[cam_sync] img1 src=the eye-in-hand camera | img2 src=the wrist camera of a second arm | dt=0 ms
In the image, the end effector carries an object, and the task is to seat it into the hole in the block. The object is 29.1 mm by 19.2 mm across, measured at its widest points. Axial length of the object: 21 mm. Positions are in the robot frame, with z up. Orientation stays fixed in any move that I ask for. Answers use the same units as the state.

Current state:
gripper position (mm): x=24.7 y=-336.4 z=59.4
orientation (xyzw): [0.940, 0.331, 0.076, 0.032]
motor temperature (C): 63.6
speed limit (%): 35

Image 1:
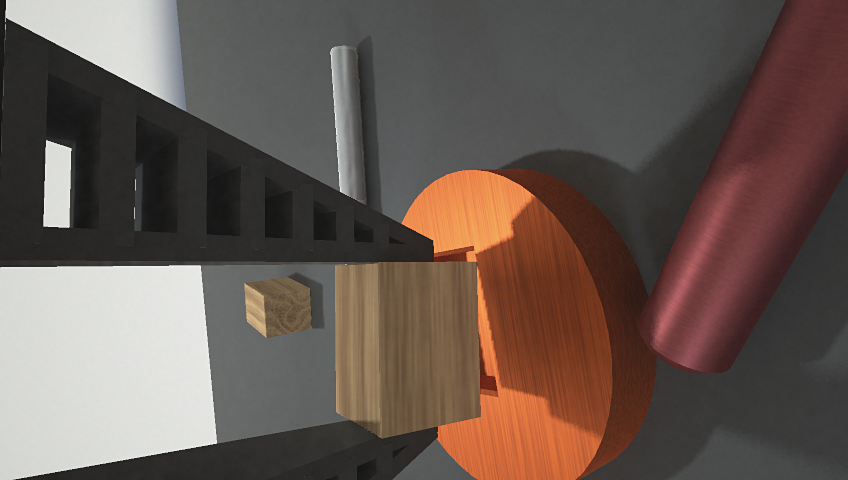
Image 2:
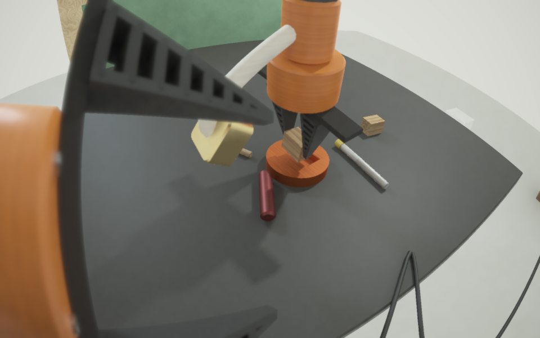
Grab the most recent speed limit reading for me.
35%
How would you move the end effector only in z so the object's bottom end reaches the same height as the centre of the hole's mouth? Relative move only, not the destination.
x=0.0 y=0.0 z=-10.7
